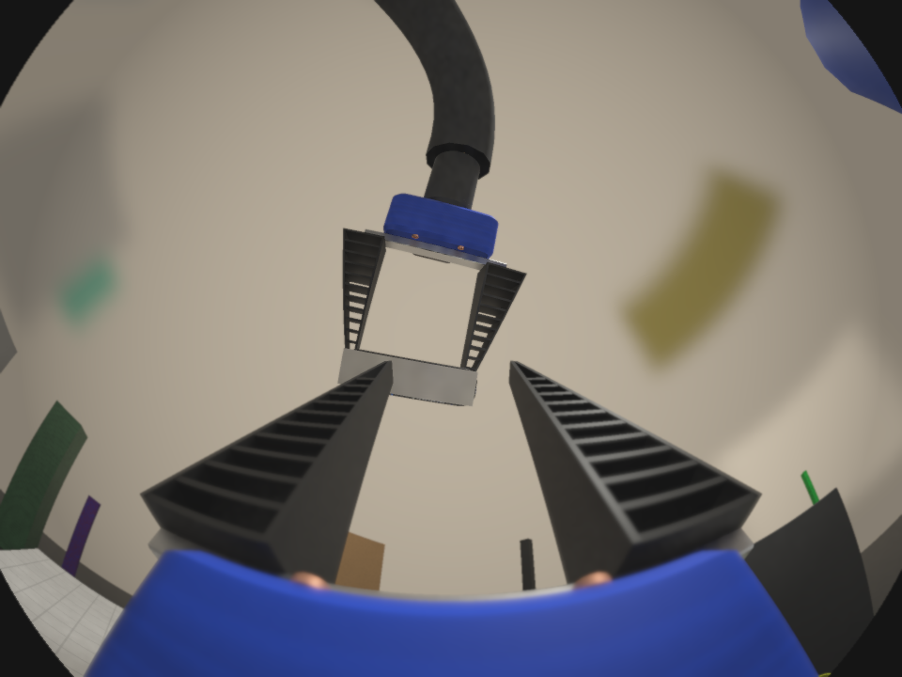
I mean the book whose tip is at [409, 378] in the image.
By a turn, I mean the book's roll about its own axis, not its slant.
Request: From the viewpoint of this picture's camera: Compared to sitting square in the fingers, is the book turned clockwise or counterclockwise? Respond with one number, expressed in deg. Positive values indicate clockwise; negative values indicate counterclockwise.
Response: -2
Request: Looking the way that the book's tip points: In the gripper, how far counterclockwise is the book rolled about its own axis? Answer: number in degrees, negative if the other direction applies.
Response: -2
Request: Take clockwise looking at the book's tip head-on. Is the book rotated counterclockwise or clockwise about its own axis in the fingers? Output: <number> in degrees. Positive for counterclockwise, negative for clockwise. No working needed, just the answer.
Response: 2
